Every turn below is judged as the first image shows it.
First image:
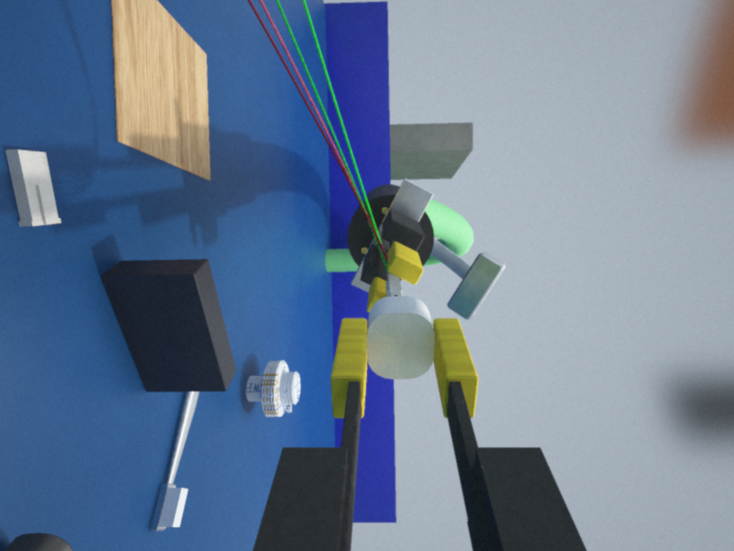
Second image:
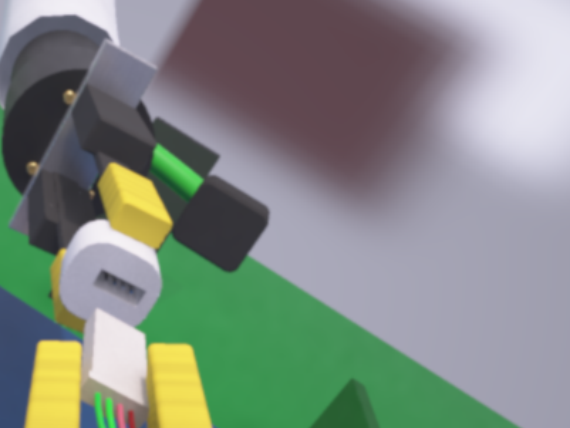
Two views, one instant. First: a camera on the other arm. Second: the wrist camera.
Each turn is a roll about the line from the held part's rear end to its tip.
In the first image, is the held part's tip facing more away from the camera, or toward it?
Toward
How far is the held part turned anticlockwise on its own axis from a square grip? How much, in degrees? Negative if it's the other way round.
30
